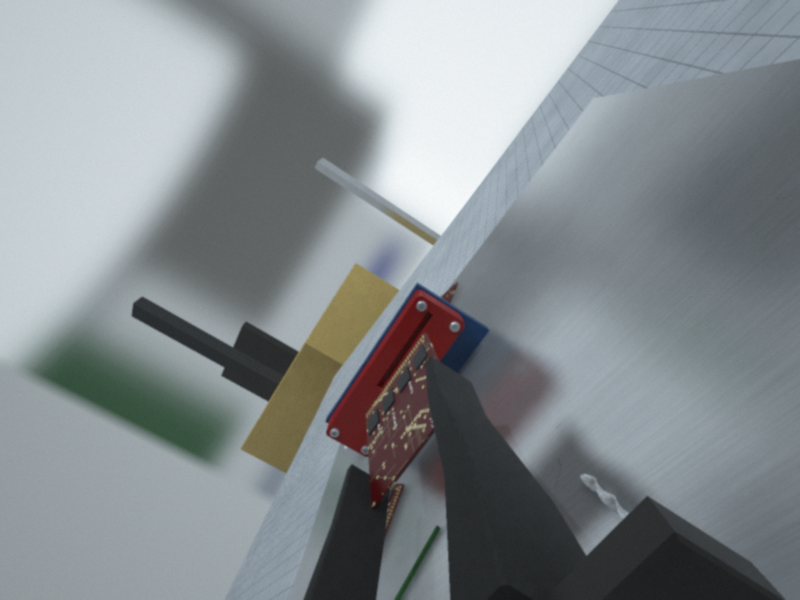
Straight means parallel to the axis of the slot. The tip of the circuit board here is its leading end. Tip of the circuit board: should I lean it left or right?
Right.
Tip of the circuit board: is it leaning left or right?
Left.
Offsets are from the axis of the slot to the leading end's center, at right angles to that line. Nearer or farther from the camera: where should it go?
farther
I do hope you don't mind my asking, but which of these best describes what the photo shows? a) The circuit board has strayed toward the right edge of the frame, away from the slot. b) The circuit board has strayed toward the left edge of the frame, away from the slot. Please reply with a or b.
b
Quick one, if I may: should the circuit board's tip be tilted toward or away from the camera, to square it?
Away
